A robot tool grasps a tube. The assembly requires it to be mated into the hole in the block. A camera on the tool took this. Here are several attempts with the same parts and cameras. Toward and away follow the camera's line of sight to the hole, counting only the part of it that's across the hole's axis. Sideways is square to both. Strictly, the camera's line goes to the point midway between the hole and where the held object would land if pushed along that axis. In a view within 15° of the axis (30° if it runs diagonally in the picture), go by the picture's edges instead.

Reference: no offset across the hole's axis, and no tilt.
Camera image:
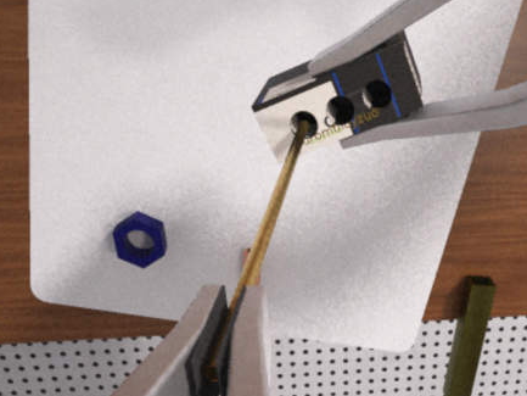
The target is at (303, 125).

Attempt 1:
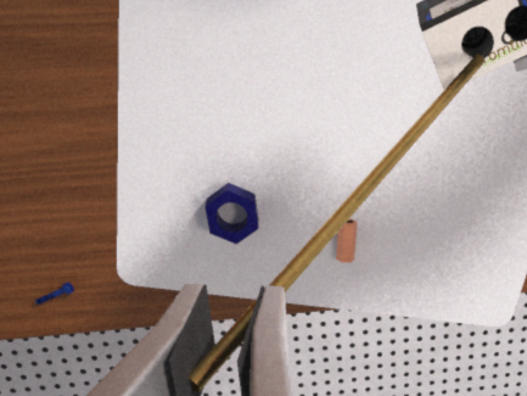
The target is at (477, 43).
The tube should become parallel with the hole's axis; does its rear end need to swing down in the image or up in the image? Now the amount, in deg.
up, 12°
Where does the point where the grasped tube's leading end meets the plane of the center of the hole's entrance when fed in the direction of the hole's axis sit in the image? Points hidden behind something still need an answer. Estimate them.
(477, 57)

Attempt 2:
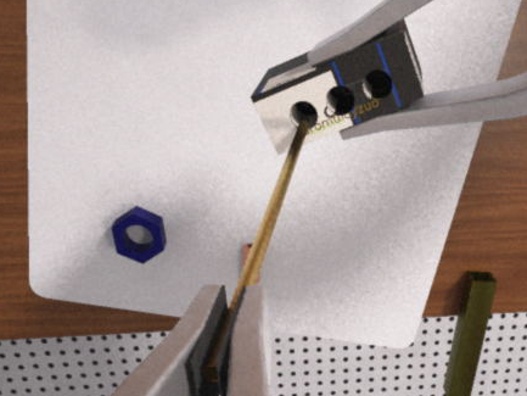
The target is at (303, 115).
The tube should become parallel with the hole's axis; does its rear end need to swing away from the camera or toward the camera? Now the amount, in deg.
0°
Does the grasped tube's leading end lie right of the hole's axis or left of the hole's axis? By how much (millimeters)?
right, 1.4 mm
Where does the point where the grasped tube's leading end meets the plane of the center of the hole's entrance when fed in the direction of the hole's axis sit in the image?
(303, 125)

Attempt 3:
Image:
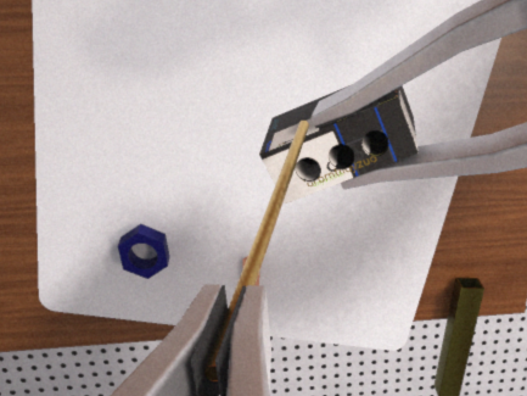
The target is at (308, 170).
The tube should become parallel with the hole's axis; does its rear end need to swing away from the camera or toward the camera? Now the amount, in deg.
away, 2°
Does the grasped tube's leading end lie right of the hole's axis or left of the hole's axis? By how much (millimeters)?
left, 5.5 mm
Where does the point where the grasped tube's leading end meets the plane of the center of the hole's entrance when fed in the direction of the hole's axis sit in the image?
(306, 116)

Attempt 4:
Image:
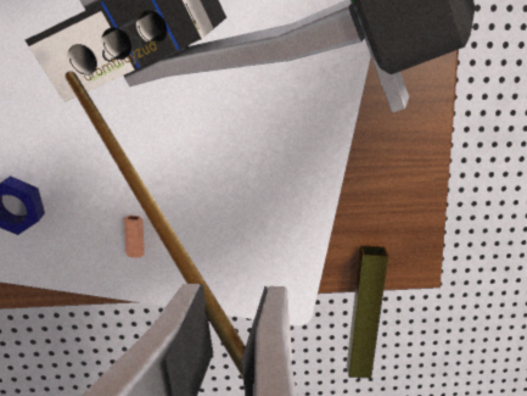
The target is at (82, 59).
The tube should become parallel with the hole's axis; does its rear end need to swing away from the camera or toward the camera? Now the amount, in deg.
away, 25°
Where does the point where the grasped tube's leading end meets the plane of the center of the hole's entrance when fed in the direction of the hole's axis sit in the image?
(98, 59)

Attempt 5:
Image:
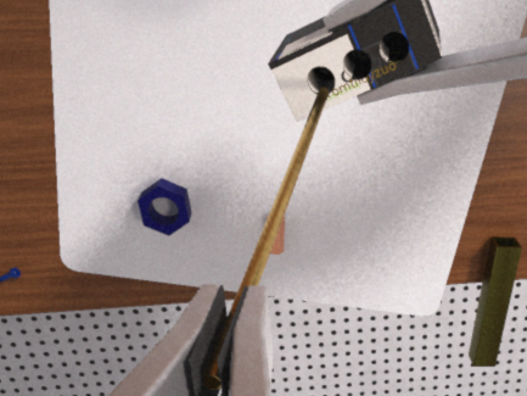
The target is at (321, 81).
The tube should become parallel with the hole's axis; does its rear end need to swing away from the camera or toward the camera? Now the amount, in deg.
toward, 3°
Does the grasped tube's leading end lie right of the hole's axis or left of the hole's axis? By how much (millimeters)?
right, 2.4 mm
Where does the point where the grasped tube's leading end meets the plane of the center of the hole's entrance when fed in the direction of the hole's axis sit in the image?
(326, 84)

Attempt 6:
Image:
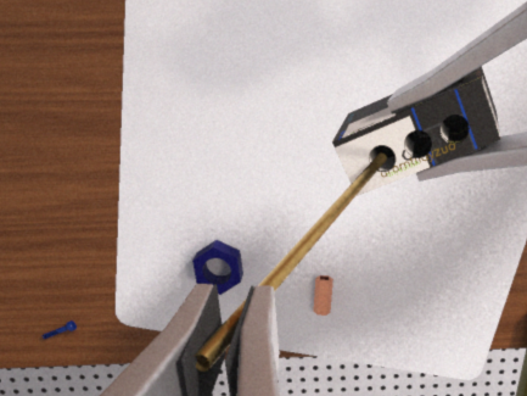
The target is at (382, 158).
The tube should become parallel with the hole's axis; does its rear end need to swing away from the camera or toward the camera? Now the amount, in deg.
away, 1°
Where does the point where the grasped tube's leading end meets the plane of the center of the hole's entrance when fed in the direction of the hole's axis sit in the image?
(382, 155)

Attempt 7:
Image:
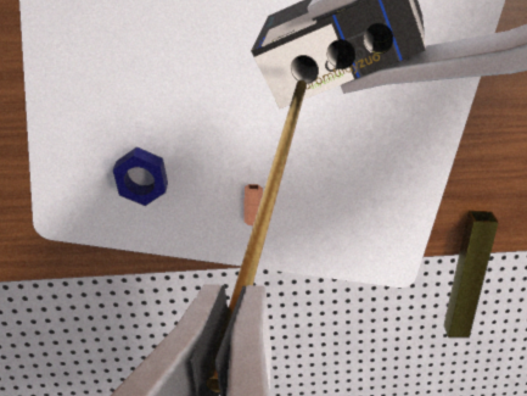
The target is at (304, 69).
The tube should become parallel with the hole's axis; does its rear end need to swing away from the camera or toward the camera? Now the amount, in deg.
0°
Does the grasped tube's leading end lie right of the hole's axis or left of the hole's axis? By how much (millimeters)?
right, 0.6 mm
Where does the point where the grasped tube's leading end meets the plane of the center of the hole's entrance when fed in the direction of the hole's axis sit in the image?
(304, 74)
